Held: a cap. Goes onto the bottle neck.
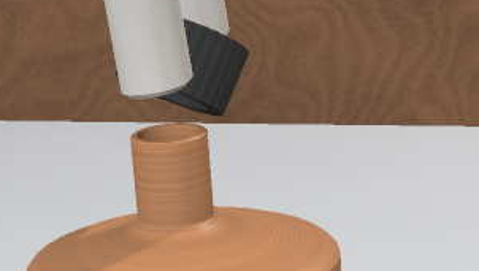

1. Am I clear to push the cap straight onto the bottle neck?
Not yet. Swing the cap's back end 27.0 deg to the left and 21.2 deg nearer to the camera, pivoting on its leading end. Shift the cap 1 mm to the left and 4 mm nearer to the camera. Then push it straight on.
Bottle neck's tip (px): (168, 132)
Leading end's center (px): (168, 94)
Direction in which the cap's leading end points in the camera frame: [-0.38, 0.93, 0.03]
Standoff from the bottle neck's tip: 5 mm
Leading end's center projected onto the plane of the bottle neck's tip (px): (171, 126)
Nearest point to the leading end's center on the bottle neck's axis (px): (165, 100)
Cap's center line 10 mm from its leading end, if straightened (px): (163, 36)
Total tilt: 33.8 deg
